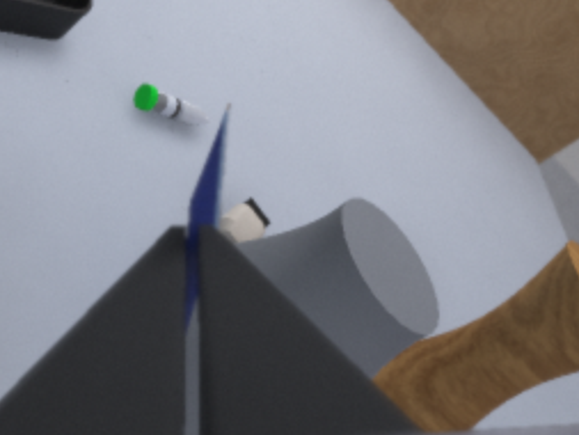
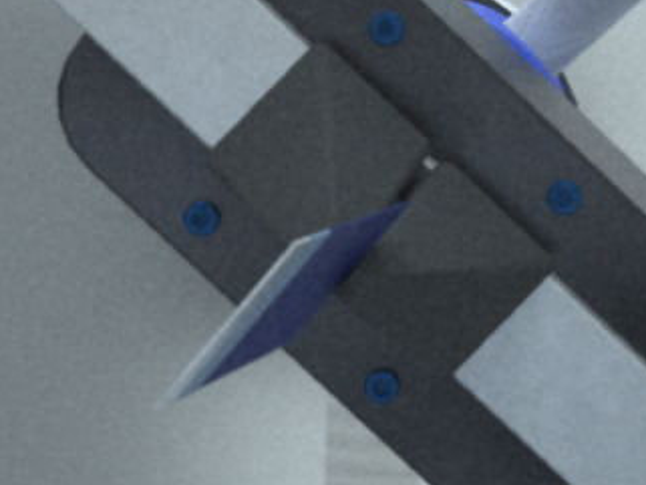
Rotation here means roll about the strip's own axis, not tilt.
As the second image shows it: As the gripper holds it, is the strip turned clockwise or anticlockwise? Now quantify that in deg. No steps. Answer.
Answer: Anticlockwise, 4°

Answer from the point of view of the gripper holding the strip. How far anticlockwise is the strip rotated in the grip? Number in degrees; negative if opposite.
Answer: -4
